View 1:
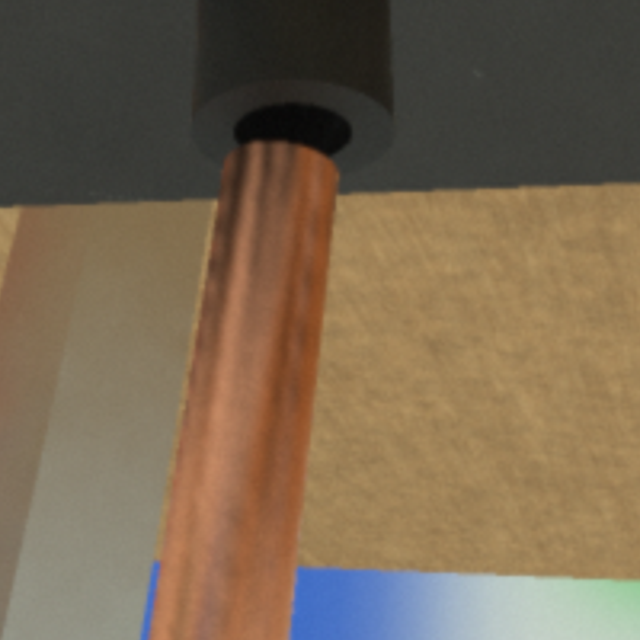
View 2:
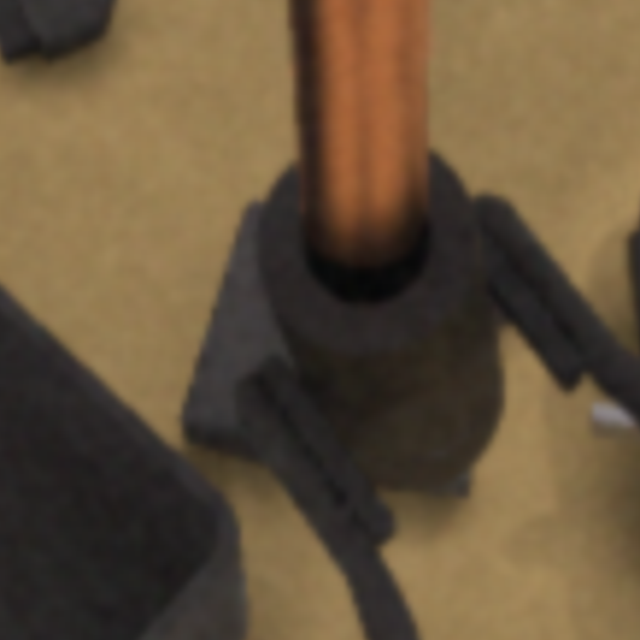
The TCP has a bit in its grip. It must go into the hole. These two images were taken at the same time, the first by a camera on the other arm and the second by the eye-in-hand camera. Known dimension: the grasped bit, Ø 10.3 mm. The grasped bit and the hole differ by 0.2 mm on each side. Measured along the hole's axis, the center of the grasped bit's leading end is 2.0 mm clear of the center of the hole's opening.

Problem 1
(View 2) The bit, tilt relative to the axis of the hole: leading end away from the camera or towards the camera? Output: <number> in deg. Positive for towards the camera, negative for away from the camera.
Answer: +2

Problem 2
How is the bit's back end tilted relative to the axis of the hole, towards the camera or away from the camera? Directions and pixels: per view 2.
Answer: away

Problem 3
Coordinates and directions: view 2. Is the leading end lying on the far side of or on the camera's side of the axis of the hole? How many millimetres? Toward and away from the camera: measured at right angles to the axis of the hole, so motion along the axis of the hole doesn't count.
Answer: far side, 1.5 mm

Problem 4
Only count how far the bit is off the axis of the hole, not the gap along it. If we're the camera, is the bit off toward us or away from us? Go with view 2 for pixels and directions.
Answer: away from us

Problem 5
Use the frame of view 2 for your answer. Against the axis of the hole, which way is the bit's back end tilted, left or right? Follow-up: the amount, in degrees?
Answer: right, 6 degrees

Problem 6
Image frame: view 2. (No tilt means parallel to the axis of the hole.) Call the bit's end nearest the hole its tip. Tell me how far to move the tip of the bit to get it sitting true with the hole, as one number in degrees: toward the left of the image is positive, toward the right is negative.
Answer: -6°
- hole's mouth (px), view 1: [292, 133]
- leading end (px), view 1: [282, 160]
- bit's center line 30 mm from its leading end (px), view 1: [237, 502]
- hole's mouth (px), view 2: [366, 239]
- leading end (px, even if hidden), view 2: [364, 210]
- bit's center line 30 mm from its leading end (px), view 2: [360, 35]
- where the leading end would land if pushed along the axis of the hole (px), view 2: [366, 219]
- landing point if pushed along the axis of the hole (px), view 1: [282, 140]
